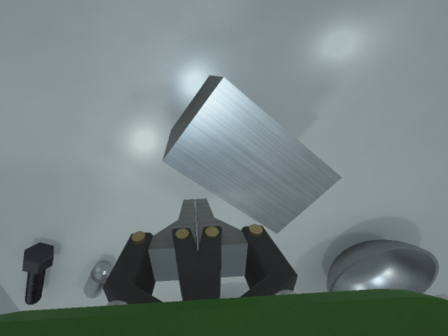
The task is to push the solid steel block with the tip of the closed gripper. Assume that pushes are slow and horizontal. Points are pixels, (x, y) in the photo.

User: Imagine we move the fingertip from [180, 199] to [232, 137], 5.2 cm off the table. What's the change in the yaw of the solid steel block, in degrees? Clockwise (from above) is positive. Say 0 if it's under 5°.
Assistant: 38
